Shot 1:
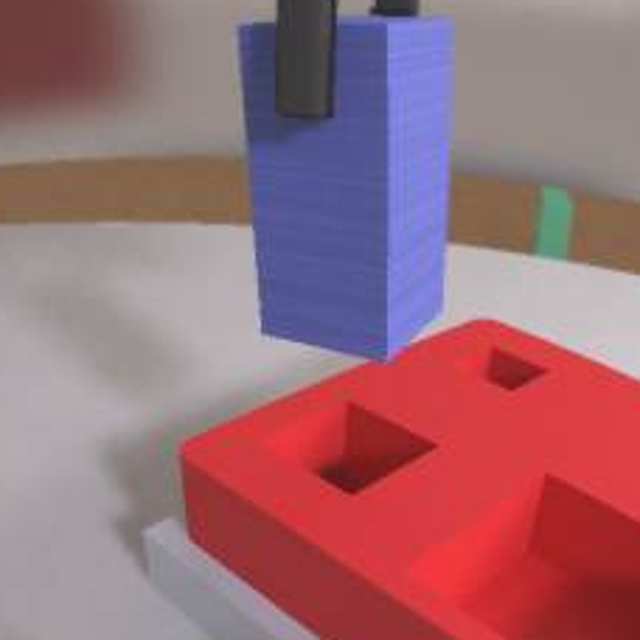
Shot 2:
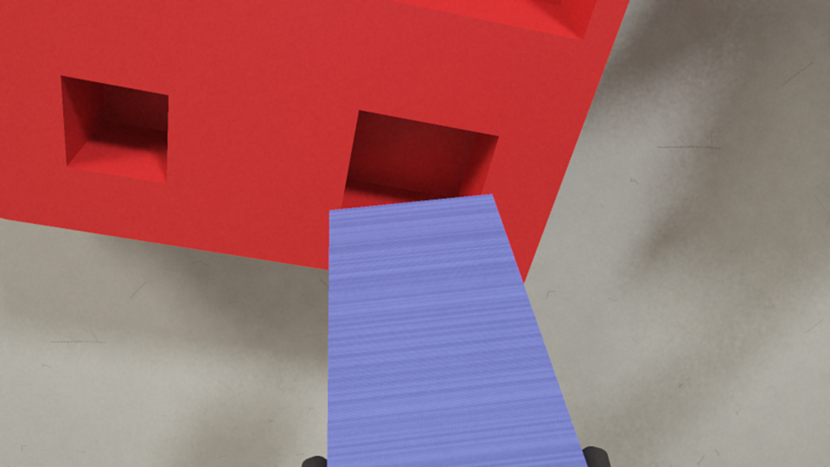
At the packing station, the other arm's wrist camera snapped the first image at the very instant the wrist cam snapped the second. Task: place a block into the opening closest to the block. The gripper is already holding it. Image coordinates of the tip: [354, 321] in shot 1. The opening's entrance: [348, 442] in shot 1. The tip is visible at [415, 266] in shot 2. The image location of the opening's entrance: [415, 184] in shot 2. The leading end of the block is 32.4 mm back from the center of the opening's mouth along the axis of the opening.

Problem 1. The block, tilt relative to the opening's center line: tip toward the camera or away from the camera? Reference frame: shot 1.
away
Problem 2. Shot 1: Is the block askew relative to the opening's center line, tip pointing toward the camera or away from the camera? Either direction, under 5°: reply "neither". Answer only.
neither
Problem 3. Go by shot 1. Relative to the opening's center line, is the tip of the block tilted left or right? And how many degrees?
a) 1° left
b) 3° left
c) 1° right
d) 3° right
d
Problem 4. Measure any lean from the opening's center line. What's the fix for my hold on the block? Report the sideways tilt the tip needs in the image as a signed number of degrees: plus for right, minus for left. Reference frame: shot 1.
-3°
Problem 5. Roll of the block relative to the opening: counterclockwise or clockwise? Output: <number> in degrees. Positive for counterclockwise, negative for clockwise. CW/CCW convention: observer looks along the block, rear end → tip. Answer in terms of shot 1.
+15
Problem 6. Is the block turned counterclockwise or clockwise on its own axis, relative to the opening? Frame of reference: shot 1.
counterclockwise
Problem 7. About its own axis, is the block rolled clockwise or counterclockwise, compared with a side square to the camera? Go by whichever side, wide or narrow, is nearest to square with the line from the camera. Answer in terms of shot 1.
clockwise
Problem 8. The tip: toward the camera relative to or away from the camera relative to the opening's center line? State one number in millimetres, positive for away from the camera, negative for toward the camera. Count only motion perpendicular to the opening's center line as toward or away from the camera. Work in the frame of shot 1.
0
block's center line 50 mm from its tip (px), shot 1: [351, 103]
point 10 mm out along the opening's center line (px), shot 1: [350, 407]
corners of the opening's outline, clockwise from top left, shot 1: [257, 441], [346, 399], [439, 446], [351, 496]
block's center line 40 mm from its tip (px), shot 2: [440, 425]
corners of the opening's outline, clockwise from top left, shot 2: [358, 109], [499, 136], [464, 250], [337, 229]
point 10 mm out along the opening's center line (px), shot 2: [415, 206]
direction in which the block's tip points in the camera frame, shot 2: [-0.09, -0.56, 0.82]
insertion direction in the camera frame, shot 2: [-0.02, -0.56, 0.83]
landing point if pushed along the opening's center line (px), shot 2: [413, 185]
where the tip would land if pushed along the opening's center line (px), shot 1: [349, 442]
